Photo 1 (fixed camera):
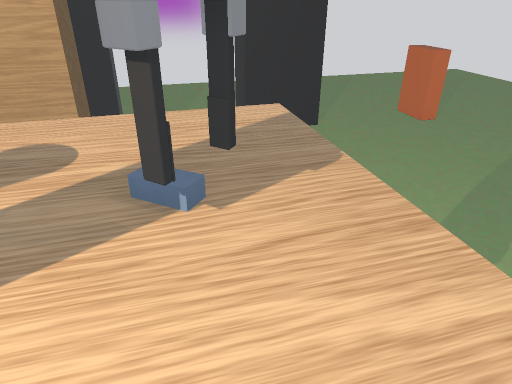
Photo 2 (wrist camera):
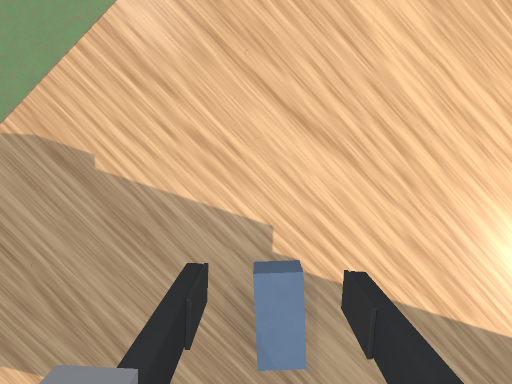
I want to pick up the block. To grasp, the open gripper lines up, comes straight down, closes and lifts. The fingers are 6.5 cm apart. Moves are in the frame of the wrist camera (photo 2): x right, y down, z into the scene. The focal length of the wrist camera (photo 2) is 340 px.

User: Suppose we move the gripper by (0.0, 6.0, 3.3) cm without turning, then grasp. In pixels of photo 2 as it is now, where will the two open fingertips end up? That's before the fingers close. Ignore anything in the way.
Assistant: (215, 370) and (327, 376)

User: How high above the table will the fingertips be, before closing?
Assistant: 1.0 cm

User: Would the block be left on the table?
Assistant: Yes.

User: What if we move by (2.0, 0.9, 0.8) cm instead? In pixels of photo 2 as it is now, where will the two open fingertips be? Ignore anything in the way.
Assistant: (249, 295) and (377, 301)

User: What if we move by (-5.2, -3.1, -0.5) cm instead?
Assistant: (96, 218) and (234, 225)

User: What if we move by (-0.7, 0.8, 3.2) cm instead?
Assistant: (203, 281) and (315, 286)
